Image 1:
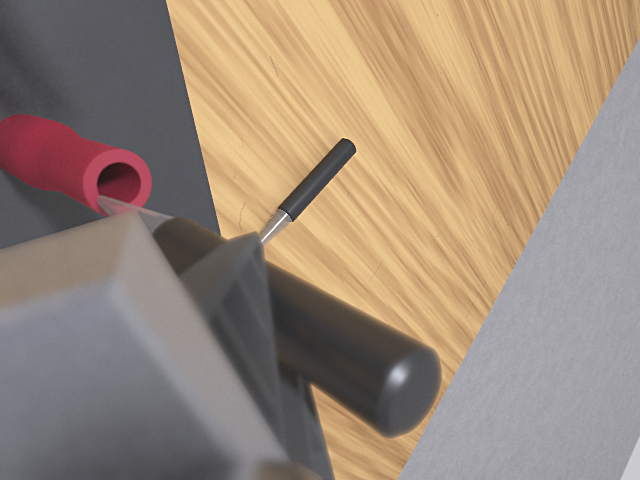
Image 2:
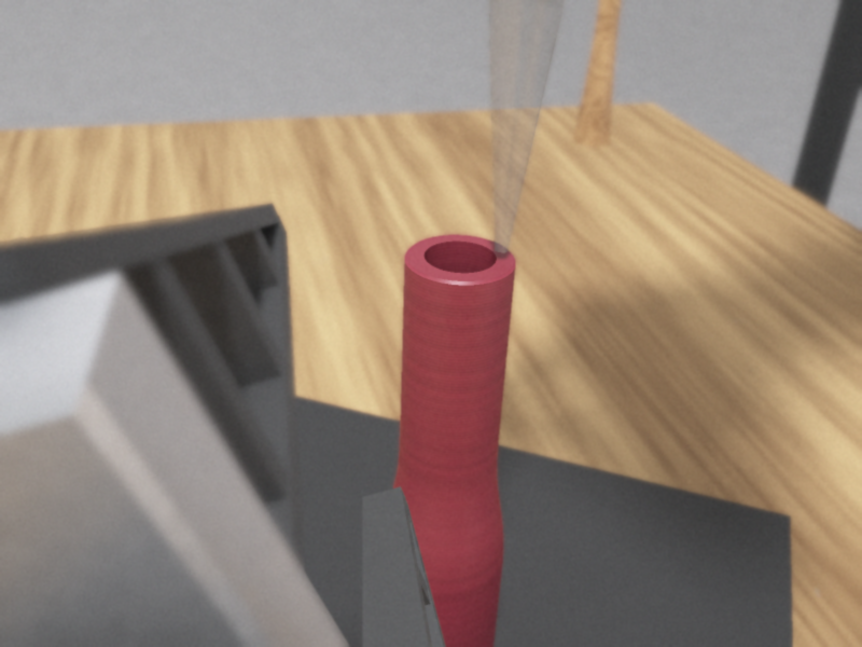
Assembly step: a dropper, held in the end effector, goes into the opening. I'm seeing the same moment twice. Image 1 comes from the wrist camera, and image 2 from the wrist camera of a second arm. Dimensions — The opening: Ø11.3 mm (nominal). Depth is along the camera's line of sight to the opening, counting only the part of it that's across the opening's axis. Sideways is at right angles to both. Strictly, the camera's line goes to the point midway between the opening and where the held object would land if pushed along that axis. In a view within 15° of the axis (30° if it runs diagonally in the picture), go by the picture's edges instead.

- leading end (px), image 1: (100, 199)
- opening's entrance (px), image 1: (119, 184)
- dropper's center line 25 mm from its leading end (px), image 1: (146, 228)
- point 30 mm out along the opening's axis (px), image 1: (174, 206)
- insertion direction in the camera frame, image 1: [-0.66, -0.23, 0.71]
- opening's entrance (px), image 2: (460, 256)
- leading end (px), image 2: (501, 250)
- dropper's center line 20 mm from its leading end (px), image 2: (514, 120)
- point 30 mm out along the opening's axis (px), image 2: (472, 59)
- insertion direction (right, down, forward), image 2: [-0.03, 0.86, 0.50]
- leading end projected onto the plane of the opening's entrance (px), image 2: (500, 258)
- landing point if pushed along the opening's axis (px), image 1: (98, 198)
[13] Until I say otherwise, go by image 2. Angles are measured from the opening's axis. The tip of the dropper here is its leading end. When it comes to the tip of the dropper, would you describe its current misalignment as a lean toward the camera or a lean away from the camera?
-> Toward
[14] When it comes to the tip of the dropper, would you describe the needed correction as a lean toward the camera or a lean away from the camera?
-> Away
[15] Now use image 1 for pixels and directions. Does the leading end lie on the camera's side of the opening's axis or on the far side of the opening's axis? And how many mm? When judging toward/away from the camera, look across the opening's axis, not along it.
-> 3.0 mm to the camera's side
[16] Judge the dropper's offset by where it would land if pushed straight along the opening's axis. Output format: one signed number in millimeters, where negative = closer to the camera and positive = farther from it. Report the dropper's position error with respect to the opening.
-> -3.0
